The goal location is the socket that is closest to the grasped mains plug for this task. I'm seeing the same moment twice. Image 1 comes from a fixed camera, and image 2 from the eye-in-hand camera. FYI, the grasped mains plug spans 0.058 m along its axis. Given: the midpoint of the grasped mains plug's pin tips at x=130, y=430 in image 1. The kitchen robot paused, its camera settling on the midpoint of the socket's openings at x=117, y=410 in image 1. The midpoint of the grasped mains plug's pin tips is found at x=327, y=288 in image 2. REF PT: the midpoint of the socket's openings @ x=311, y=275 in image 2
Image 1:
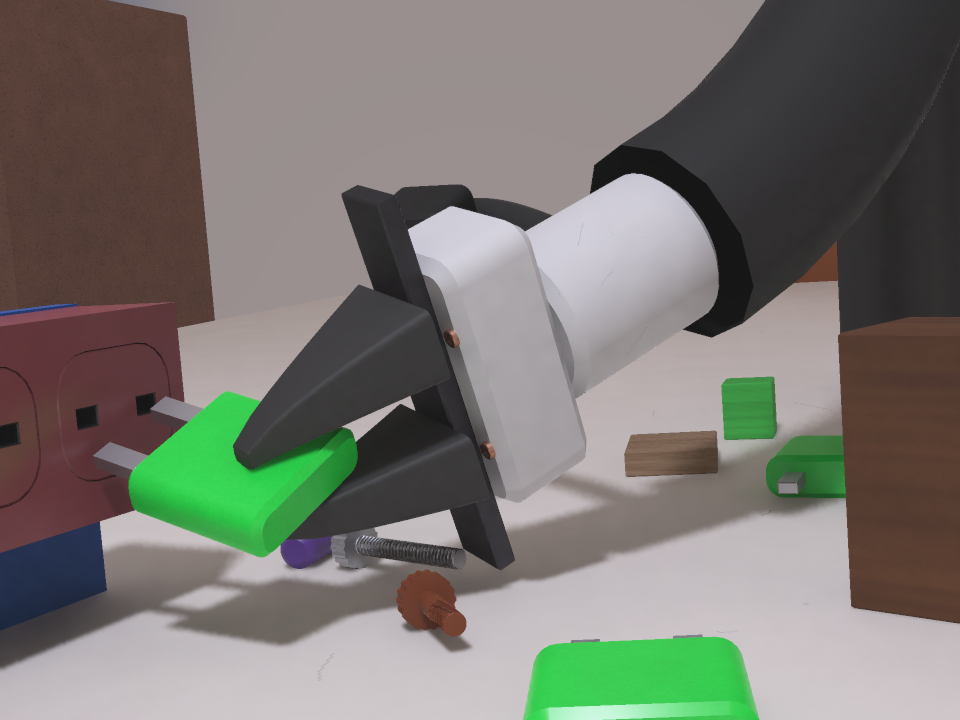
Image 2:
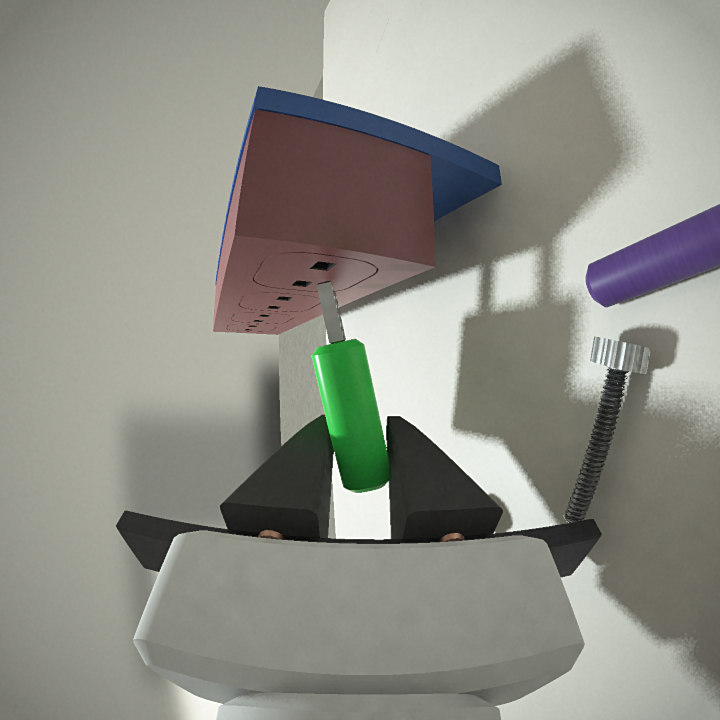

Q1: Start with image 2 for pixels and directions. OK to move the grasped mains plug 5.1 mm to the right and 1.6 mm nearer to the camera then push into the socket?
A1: Not yet. That move goes the wrong way. Tilt the grasped mains plug's tail end 14° to the left and 4° nearer to the camera, pivoting on its leading end. Roll it 24° clockwise, as seen from its tail end. Shift the grasped mains plug 5.1 mm to the left and 1.6 mm nearer to the camera. Then slide it straight in.

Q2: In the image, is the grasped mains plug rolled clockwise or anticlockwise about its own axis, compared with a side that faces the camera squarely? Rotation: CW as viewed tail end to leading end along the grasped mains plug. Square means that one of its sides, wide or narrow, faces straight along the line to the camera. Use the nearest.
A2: Anticlockwise
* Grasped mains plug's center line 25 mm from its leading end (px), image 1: x=204, y=456
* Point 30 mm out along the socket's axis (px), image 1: x=207, y=411
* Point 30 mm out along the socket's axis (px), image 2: x=307, y=373
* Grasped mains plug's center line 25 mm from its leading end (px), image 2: x=344, y=367
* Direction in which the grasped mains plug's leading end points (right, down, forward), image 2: [-0.21, -0.97, -0.08]
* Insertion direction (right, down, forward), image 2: [0.02, -1.00, 0.02]
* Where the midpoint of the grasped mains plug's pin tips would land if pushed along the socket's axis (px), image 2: x=327, y=277
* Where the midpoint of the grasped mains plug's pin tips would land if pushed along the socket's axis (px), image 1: x=120, y=430
